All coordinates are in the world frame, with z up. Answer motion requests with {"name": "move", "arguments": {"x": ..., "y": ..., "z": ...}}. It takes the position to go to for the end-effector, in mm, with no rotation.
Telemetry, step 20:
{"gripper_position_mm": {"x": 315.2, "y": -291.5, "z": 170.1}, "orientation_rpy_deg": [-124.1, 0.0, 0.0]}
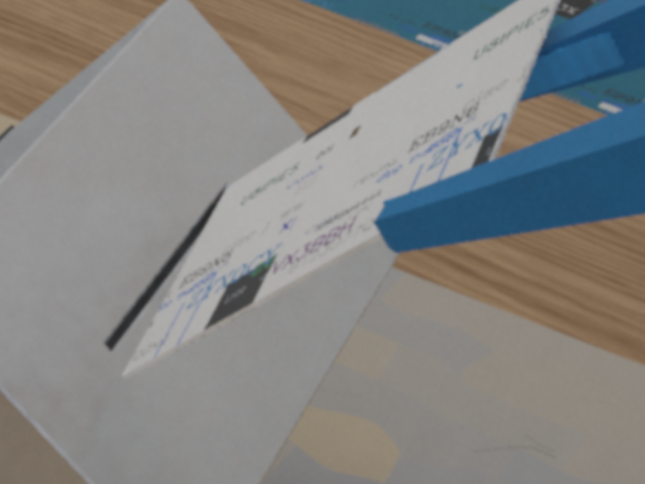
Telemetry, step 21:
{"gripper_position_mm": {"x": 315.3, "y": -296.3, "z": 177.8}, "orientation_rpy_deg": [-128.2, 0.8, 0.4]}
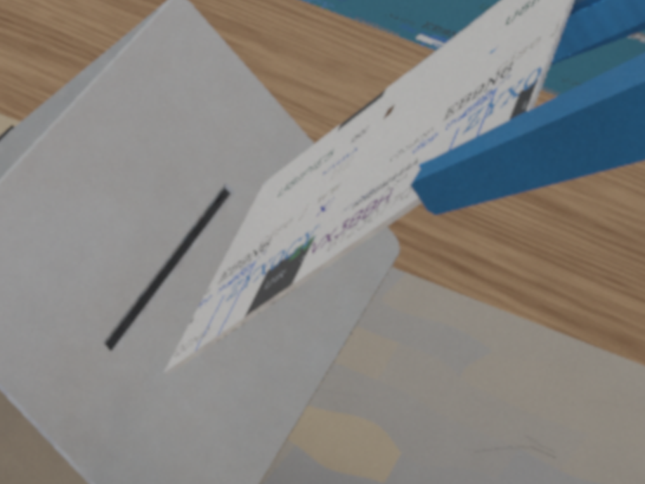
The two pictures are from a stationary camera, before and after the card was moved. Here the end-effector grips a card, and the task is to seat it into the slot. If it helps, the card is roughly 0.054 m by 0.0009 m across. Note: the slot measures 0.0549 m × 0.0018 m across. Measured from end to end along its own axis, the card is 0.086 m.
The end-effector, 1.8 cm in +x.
{"name": "move", "arguments": {"x": 333.3, "y": -296.3, "z": 177.8}}

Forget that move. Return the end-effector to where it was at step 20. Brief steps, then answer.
Now at {"x": 315.3, "y": -296.3, "z": 177.8}
Move by {"x": -0.1, "y": 4.8, "z": -7.7}
x: 315.3 - 0.1 = 315.2
y: -296.3 + 4.8 = -291.5
z: 177.8 - 7.7 = 170.1
Final answer: {"name": "move", "arguments": {"x": 315.2, "y": -291.5, "z": 170.1}}
